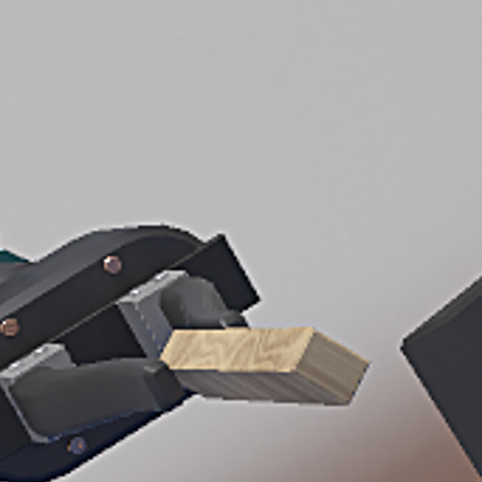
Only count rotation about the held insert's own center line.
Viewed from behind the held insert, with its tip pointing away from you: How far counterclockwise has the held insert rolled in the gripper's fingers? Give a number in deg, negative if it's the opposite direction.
-30
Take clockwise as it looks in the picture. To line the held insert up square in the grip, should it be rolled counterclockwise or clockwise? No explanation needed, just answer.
clockwise
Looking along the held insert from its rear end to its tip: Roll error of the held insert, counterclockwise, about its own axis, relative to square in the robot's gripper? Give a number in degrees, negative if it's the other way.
-30
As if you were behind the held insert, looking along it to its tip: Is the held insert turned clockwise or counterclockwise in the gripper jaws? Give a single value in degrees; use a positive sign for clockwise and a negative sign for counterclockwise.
30
